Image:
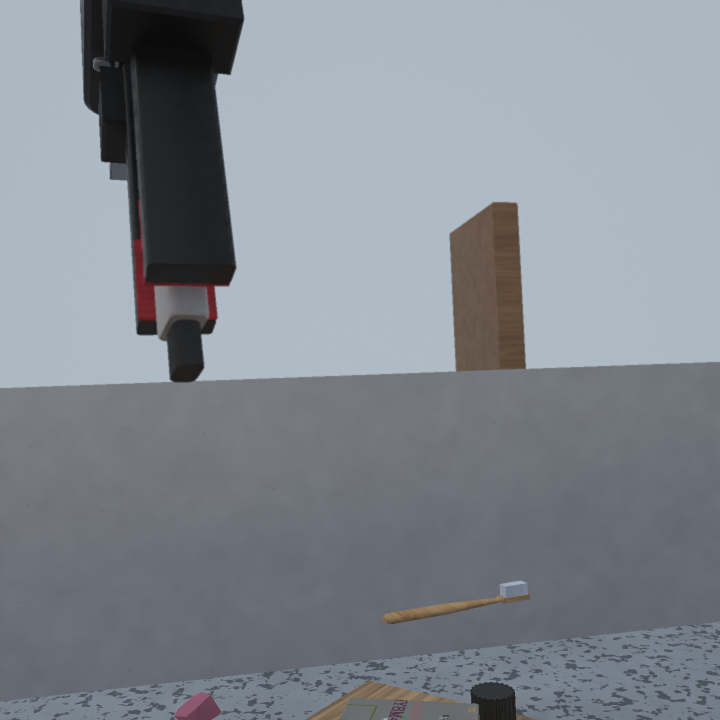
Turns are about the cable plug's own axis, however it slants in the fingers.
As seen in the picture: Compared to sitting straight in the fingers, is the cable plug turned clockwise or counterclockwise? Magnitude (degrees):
clockwise, 6°
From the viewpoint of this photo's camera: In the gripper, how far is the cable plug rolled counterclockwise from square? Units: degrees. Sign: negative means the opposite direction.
-6
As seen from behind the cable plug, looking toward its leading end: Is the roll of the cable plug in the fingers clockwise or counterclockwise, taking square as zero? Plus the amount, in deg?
counterclockwise, 6°
